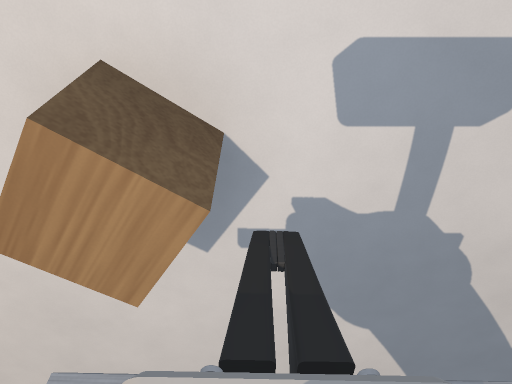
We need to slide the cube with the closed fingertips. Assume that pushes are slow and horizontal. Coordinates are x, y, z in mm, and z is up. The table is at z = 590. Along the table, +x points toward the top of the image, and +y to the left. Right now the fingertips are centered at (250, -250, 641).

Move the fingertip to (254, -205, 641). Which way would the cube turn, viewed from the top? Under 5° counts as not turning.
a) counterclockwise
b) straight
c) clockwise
b

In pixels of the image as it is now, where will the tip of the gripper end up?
(155, 227)

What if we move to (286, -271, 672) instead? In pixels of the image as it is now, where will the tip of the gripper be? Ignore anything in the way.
(365, 209)

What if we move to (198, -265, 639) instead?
(305, 317)

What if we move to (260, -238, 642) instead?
(242, 215)
